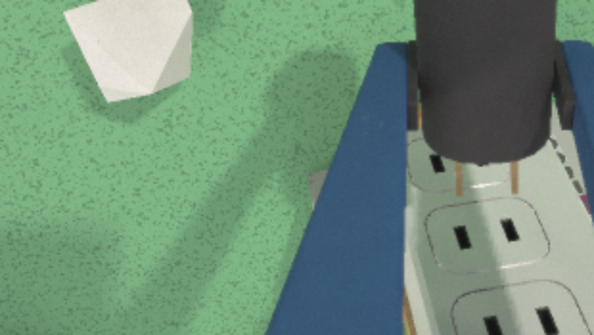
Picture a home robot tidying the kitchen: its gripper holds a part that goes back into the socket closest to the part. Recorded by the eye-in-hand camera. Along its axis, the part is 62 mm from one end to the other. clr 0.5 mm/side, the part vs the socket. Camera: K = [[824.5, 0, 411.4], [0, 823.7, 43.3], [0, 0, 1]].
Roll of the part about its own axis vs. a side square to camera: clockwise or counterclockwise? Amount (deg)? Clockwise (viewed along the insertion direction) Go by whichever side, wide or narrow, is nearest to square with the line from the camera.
3° counterclockwise
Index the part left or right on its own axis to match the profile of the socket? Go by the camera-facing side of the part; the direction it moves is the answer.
right
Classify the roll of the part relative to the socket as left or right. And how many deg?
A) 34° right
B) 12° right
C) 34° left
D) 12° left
D
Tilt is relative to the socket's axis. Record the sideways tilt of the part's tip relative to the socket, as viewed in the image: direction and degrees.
Right, 2°
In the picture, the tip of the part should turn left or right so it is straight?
left
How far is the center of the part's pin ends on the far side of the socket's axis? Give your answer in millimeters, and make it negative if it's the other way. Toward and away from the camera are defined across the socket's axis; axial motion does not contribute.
-8.9
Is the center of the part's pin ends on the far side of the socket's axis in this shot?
no
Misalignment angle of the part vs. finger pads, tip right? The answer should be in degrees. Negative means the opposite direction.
2
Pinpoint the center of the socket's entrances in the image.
(486, 233)
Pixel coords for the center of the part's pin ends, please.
(486, 186)
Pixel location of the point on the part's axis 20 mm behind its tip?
(485, 121)
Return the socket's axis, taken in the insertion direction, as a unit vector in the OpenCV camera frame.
[0.02, 0.84, 0.55]
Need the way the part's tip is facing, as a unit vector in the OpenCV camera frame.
[0.06, 0.82, 0.57]
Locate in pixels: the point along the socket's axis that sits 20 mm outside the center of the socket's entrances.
(489, 175)
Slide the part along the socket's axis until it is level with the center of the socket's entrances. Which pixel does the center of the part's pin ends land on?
(483, 259)
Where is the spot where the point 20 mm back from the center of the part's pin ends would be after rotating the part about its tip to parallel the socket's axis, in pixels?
(489, 119)
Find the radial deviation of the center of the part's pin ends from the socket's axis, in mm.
8.9
